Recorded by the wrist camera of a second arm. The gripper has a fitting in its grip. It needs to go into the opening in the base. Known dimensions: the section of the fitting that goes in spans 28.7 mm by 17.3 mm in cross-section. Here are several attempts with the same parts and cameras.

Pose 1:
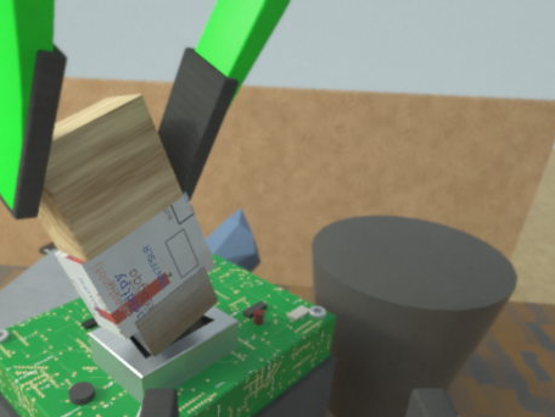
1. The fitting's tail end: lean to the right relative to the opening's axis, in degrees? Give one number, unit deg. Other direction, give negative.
-19.5
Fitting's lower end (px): [172, 321]
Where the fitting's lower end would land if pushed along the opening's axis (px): [172, 333]
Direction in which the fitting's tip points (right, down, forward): [0.30, 0.78, 0.54]

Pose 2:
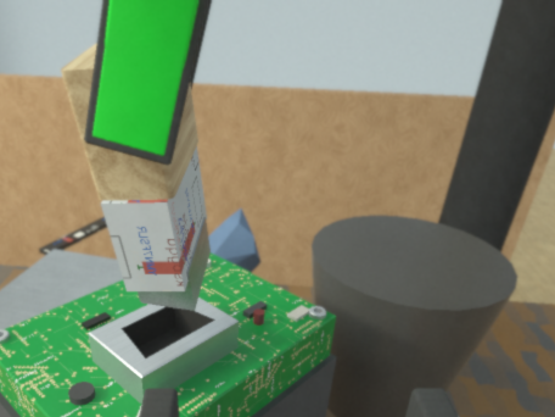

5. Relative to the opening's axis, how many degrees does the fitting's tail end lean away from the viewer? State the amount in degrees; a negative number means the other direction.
-6.0

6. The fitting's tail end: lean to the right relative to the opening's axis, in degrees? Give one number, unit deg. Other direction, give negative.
-7.5
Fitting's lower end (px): [176, 281]
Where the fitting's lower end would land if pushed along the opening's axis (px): [179, 331]
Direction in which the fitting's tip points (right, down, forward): [0.08, 0.77, 0.63]

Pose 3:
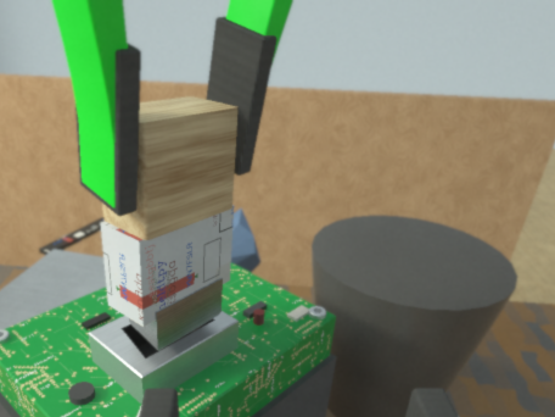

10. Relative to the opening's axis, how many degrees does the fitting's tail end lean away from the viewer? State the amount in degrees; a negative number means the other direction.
1.1

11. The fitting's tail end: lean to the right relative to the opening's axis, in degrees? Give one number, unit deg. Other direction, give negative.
1.8
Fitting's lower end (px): [172, 321]
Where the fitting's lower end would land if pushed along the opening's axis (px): [173, 331]
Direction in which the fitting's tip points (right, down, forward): [-0.06, 0.86, 0.51]

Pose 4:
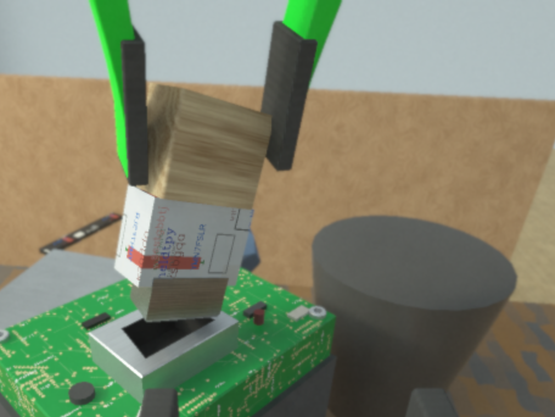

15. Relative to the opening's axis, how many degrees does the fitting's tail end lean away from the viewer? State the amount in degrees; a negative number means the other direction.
12.4

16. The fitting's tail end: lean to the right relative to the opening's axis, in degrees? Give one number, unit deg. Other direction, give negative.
13.9
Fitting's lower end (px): [170, 309]
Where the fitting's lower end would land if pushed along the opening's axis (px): [171, 323]
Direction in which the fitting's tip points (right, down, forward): [-0.23, 0.93, 0.29]
